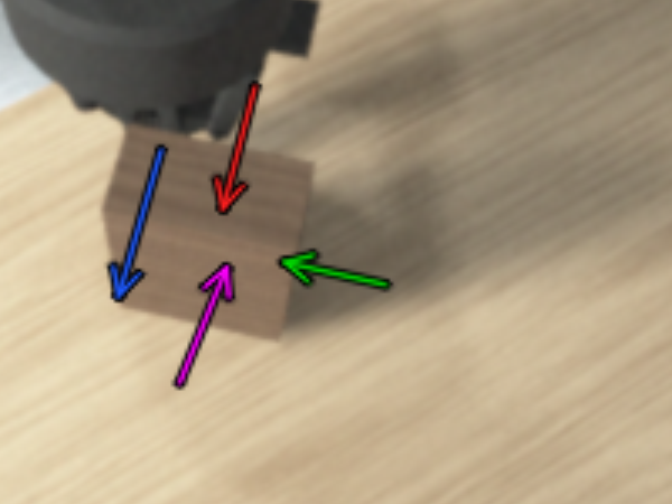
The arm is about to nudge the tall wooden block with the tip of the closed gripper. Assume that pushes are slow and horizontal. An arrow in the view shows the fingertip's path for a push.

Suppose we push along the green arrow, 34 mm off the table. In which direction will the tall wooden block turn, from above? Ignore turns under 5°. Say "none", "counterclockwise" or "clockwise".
none
